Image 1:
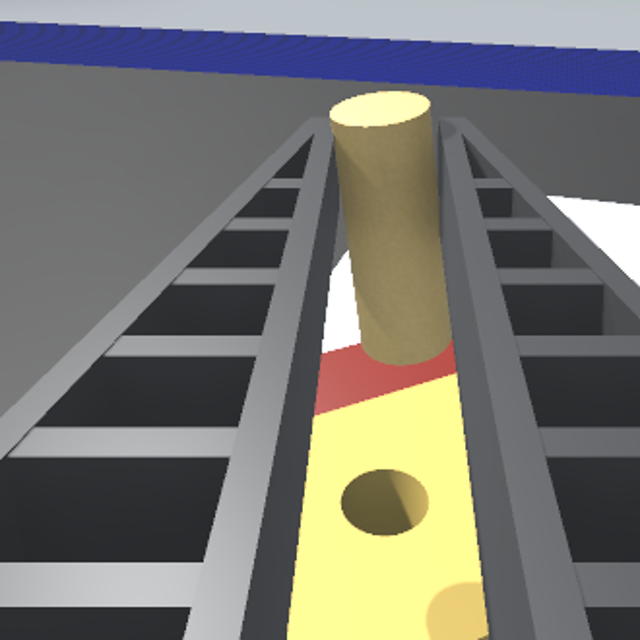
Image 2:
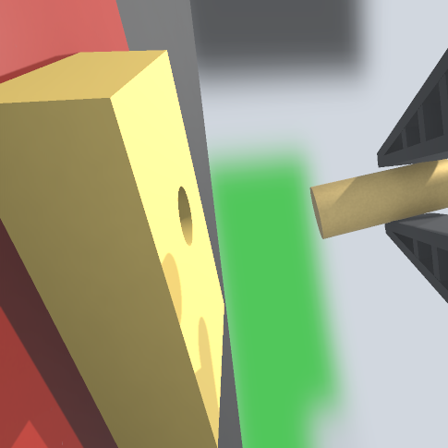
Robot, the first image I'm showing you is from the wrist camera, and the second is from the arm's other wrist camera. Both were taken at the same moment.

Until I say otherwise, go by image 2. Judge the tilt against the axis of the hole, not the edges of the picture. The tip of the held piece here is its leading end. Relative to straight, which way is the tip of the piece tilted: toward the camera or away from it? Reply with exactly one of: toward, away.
away
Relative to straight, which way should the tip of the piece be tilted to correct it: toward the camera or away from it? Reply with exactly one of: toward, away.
toward
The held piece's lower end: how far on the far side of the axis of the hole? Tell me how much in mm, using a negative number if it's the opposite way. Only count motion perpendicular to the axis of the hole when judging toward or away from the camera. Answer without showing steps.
-0.3
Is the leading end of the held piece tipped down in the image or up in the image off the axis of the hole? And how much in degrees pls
6 degrees down
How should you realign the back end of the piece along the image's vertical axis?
Tilt it down
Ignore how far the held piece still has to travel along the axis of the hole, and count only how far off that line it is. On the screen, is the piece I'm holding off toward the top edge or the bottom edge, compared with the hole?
bottom
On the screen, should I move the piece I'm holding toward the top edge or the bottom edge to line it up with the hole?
top
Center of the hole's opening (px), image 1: (384, 500)
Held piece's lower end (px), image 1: (406, 336)
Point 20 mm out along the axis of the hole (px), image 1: (384, 411)
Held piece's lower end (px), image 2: (316, 213)
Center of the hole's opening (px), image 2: (185, 216)
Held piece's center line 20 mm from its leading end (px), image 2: (379, 198)
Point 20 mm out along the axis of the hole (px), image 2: (259, 207)
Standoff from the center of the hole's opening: 36.0 mm
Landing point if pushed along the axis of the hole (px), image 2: (187, 230)
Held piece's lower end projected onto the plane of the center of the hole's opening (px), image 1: (405, 502)
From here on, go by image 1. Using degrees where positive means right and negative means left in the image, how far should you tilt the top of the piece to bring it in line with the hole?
6°
